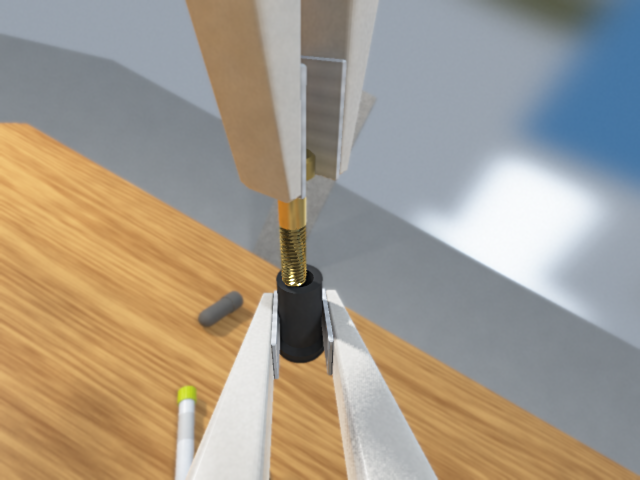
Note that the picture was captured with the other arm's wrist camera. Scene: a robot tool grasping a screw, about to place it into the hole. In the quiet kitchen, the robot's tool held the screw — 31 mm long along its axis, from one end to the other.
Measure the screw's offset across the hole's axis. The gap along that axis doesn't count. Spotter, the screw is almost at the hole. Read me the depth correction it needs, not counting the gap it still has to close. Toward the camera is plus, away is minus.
-1.3 mm
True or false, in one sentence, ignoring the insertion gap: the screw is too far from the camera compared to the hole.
False, it is not too far from the camera.
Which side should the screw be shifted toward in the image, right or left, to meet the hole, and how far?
Right, 1.3 mm
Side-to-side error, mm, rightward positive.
-1.3 mm
